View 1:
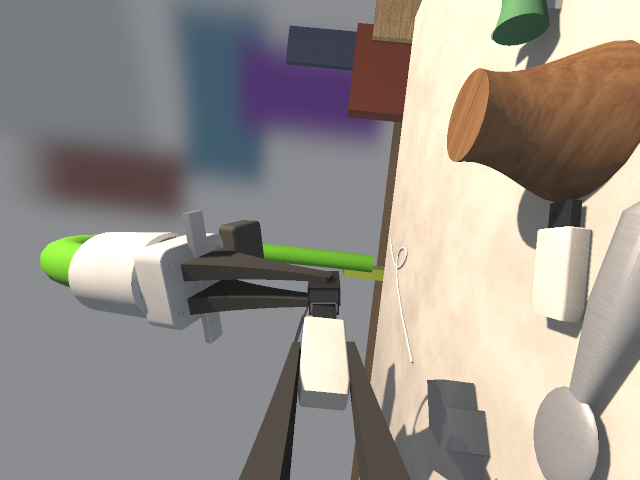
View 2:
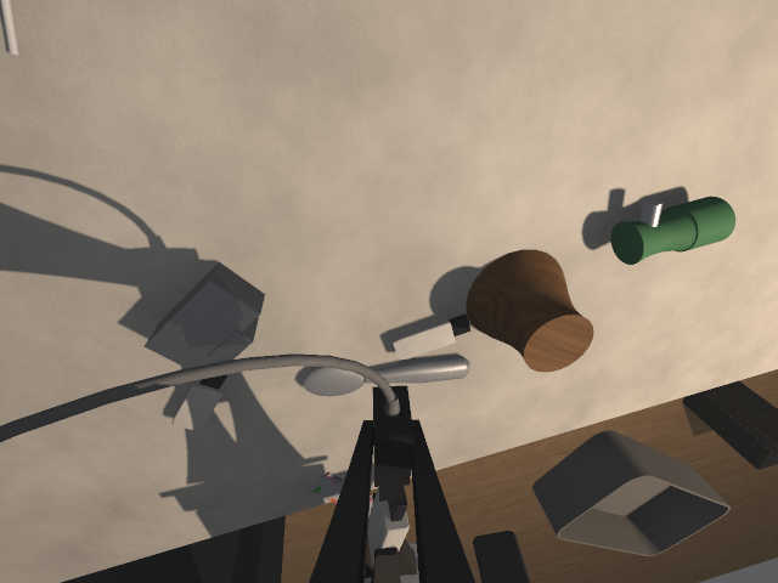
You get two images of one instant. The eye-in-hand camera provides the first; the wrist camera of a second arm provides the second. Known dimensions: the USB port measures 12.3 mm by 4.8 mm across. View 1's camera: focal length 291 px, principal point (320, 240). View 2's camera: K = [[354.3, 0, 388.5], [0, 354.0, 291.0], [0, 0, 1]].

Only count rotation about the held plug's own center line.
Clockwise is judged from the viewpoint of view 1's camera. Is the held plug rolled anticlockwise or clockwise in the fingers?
clockwise

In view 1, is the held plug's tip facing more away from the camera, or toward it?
away

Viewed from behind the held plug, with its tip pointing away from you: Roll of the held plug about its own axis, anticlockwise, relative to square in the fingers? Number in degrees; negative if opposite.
-7

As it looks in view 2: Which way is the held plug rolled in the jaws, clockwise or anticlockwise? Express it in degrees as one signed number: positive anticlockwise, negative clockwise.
7

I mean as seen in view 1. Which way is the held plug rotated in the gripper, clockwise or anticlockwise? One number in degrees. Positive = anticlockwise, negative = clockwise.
-7
